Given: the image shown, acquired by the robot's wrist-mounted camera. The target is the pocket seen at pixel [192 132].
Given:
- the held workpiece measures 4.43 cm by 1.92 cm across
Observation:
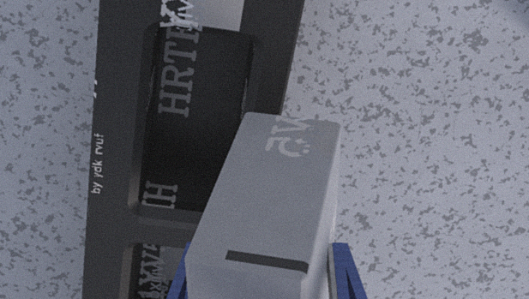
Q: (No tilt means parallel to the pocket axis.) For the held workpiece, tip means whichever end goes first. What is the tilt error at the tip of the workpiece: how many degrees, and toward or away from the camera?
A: 4° toward the camera

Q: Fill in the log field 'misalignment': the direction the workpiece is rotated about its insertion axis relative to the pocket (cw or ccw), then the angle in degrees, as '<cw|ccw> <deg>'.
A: ccw 9

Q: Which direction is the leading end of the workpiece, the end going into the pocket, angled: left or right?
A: right

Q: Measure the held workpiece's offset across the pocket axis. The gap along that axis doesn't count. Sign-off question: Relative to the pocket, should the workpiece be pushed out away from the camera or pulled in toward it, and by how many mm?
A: In toward the camera, 10.8 mm

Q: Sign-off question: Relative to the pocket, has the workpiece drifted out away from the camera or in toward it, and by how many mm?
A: Out away from the camera, 10.8 mm

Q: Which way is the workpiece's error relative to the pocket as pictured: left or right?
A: Right

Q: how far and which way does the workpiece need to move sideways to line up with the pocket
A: 21.6 mm left
